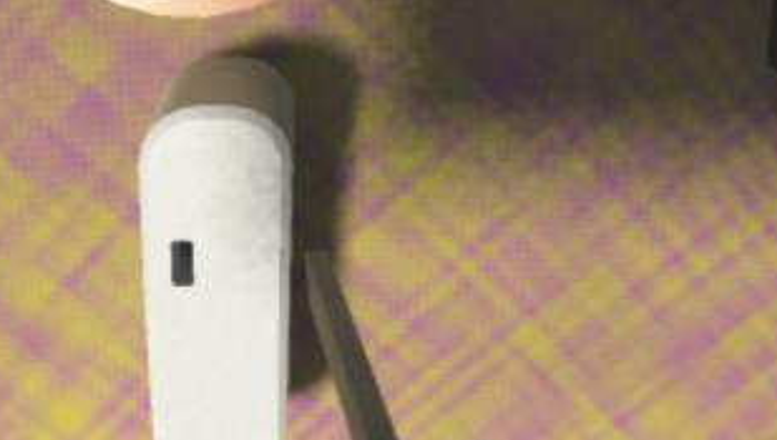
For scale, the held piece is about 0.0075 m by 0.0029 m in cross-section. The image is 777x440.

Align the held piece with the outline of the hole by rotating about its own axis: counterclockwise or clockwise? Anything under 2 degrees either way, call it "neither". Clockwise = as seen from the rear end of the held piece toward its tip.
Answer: Clockwise

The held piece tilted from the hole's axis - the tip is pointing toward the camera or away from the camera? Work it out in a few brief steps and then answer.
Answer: Tip at [318, 276]
30 mm back along its center line: [355, 386]
If it were straight, that would be at [321, 398]
The difference has a component of 13.2 px toward the camera
At about 7.85 px/mm, that's 13.2 / 7.85 = 1.7 mm
Its rear end leans asin(1.7 / 30) = 3° that way, so its tip points away from the camera
Final answer: Away

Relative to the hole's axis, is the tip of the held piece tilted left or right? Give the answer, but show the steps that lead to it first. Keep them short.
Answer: Tip at [318, 276]
30 mm back along its center line: [355, 386]
If it were straight, that would be at [321, 398]
The difference has a component of 31.9 px right
At about 9.18 px/mm, that's 31.9 / 9.18 = 3.5 mm
Its rear end leans asin(3.5 / 30) = 7° that way, so its tip points left
Final answer: Left

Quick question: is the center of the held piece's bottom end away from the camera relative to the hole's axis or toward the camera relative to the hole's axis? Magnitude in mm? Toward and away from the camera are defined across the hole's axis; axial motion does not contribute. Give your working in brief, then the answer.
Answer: Tip at [318, 276], hole at [182, 263]
Gap along the axis ≈ 36.6 mm
Pushed straight in, it lands at [316, 178]
Its miss has a component of 98.2 px toward the camera
Scale that way ≈ 5.55 px/mm
Offset = 98.2 / 5.55 = 17.7 mm
Final answer: Toward, 17.7 mm
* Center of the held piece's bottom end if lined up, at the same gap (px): [158, 376]
